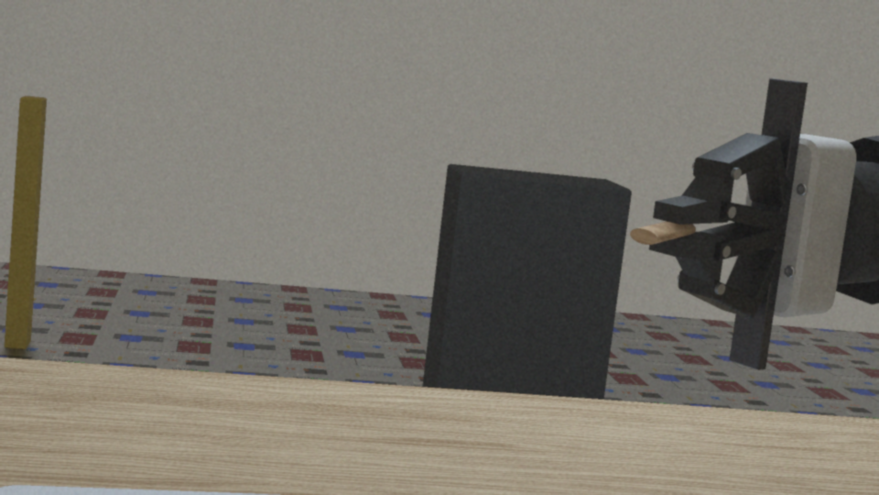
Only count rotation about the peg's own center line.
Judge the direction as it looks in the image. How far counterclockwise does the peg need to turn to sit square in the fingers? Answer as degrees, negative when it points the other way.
4

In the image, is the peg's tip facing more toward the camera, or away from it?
toward
